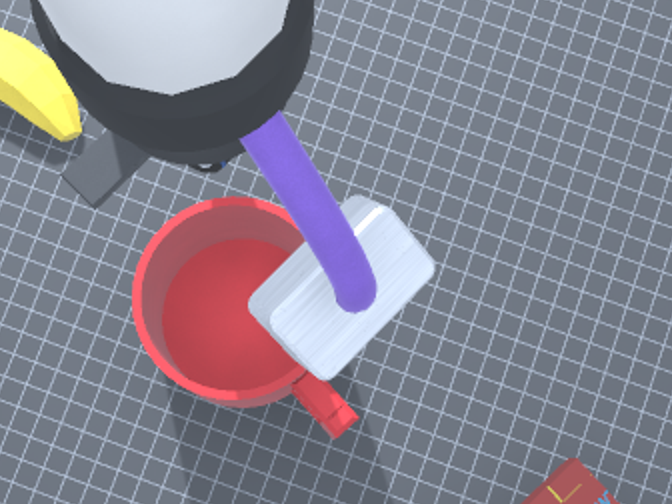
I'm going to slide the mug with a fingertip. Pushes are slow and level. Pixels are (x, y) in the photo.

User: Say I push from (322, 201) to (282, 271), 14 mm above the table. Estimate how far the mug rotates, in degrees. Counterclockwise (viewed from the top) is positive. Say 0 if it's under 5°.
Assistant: 0
